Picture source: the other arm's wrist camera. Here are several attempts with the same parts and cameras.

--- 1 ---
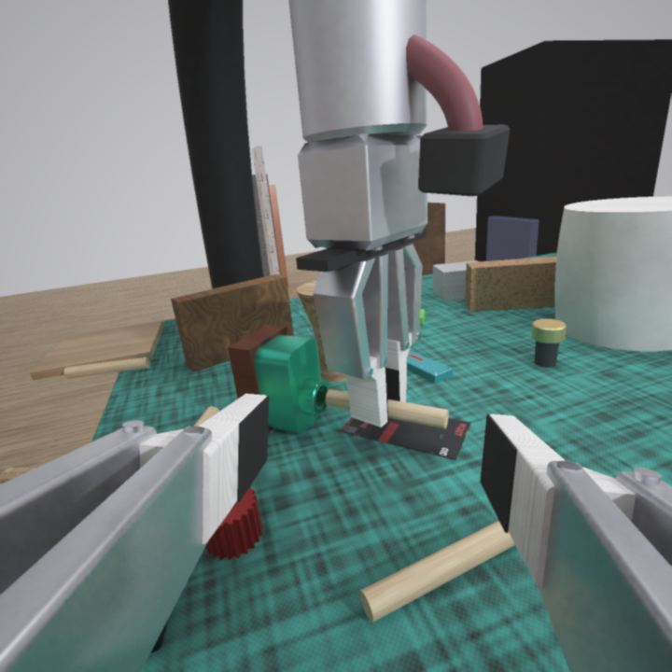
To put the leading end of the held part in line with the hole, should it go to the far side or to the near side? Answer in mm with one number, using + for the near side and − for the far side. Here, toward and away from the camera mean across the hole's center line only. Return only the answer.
6.2
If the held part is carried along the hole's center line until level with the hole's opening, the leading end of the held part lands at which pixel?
[325, 397]
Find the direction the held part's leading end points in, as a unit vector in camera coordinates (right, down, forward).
[-0.89, -0.09, 0.45]

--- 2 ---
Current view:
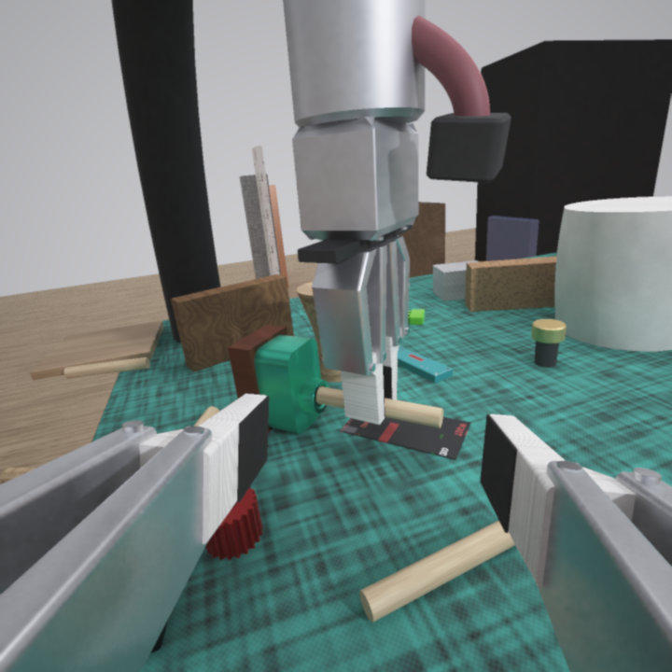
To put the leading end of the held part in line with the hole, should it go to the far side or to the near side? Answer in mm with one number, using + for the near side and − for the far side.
-5.0
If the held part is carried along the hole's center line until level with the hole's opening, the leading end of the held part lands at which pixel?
[318, 394]
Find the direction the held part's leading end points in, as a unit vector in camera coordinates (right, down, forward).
[-0.90, -0.11, 0.42]

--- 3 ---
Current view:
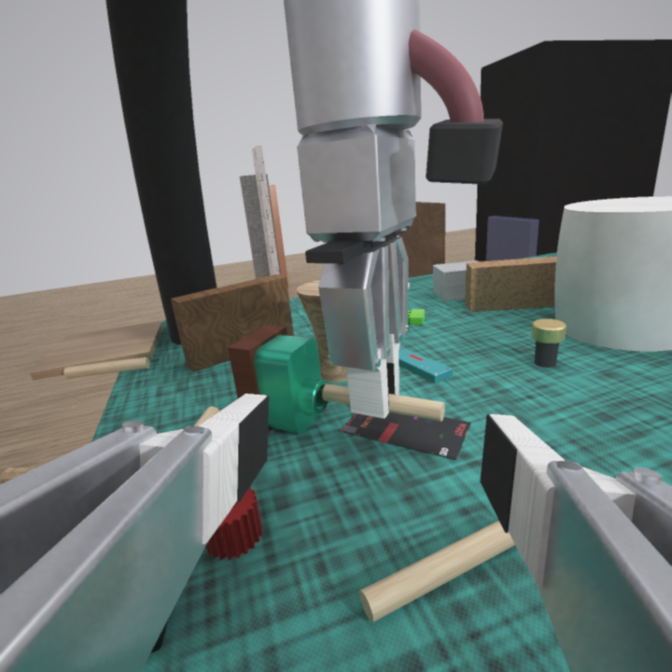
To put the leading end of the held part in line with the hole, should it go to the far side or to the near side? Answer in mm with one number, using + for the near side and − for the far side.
5.2
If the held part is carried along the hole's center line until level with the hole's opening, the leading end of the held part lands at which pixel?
[326, 392]
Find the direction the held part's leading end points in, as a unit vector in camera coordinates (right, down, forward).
[-0.89, -0.08, 0.45]

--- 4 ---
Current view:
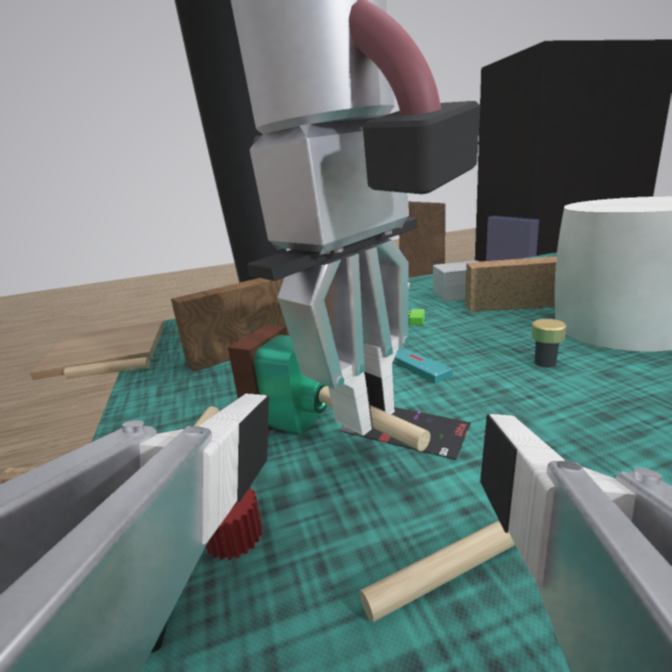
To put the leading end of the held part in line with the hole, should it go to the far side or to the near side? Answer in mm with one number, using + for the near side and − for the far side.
-1.6
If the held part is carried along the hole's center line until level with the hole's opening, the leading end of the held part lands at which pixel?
[321, 393]
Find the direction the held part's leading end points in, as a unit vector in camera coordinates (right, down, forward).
[-0.68, -0.21, 0.71]

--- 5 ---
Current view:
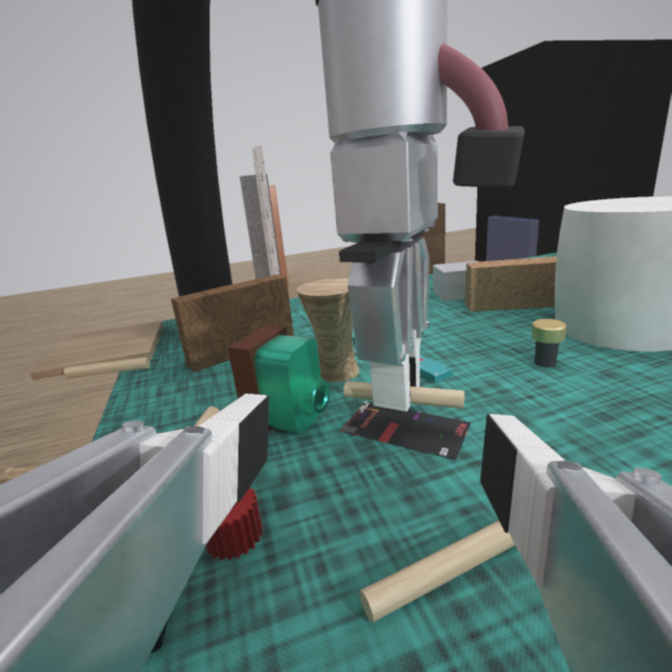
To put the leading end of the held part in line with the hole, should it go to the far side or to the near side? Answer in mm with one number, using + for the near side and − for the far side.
18.3
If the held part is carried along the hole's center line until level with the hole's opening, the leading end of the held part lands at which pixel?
[335, 387]
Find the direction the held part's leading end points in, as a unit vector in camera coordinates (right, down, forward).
[-0.94, -0.04, 0.35]

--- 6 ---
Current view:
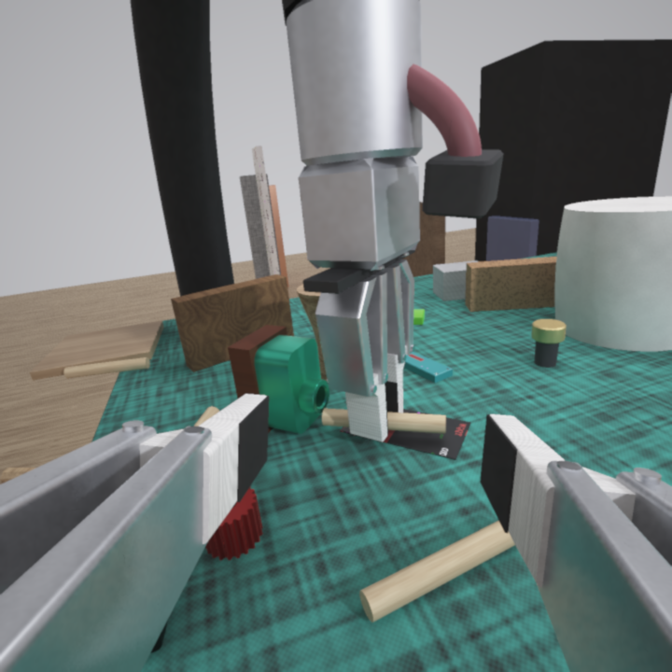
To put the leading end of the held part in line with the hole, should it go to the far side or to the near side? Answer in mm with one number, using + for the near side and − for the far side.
5.2
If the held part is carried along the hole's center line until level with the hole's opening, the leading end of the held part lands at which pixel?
[321, 416]
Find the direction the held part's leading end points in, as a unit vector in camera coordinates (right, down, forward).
[-0.97, -0.01, 0.26]

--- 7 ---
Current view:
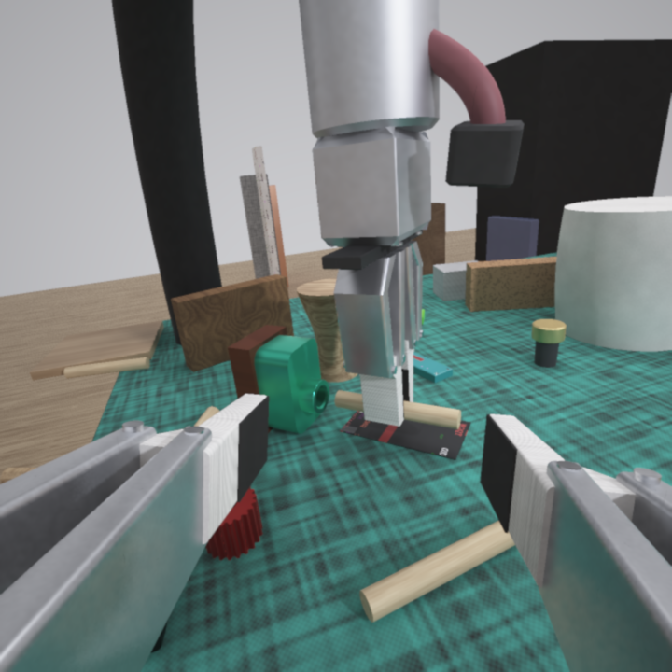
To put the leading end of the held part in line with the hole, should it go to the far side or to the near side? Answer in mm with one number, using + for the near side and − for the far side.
4.9
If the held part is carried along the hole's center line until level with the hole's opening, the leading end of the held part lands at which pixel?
[325, 396]
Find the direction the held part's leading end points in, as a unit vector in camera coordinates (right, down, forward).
[-0.89, -0.08, 0.45]

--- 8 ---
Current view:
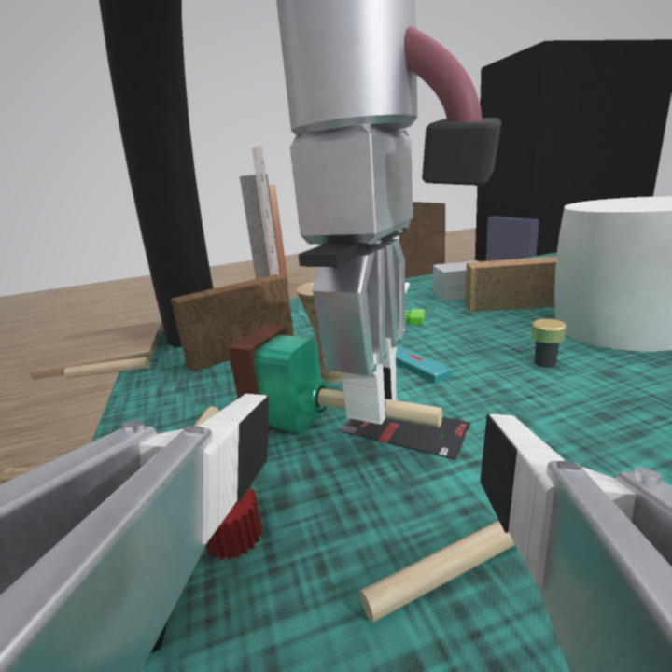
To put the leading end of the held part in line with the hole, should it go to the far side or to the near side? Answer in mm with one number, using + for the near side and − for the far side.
0.0
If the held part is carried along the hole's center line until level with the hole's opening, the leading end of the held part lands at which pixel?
[321, 396]
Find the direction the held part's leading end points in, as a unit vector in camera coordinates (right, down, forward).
[-0.89, -0.08, 0.45]
